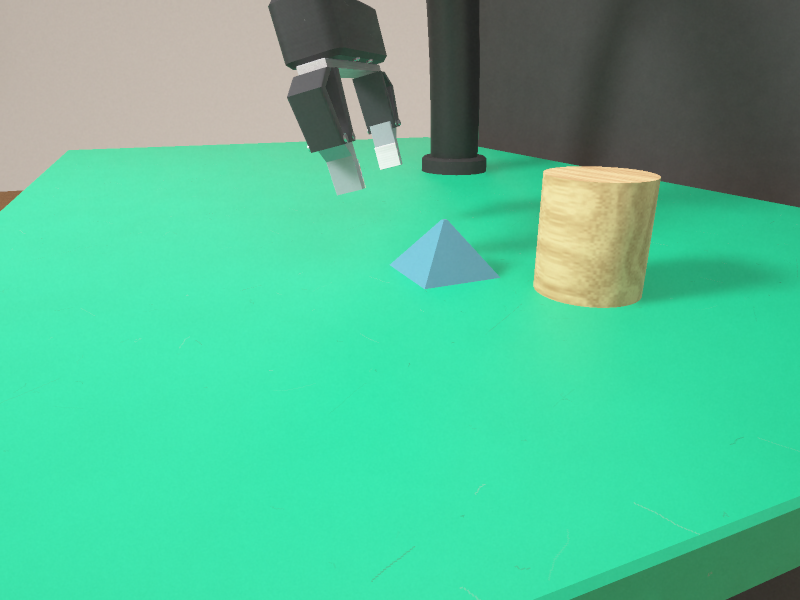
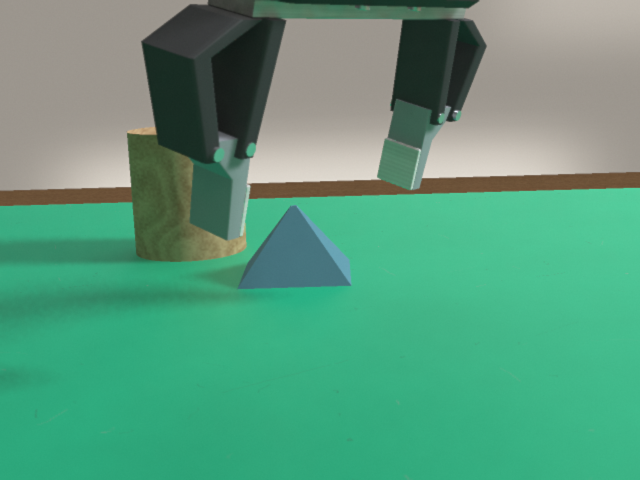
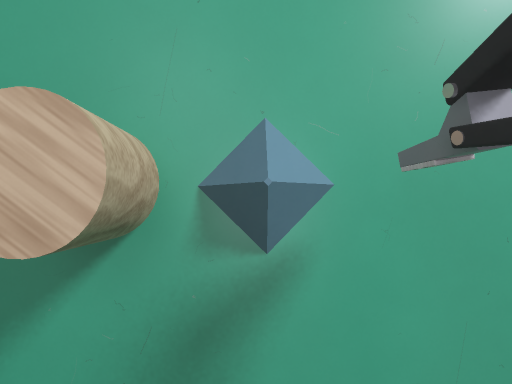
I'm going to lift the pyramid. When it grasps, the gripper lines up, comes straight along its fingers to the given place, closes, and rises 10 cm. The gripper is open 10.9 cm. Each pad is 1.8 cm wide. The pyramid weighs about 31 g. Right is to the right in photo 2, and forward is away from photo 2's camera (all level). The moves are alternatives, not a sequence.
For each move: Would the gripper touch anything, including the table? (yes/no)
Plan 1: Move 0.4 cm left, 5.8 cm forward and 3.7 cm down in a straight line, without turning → no
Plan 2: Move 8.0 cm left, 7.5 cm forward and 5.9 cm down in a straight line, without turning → yes
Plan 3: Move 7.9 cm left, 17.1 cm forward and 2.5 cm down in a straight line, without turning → no
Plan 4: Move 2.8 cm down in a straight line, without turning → no
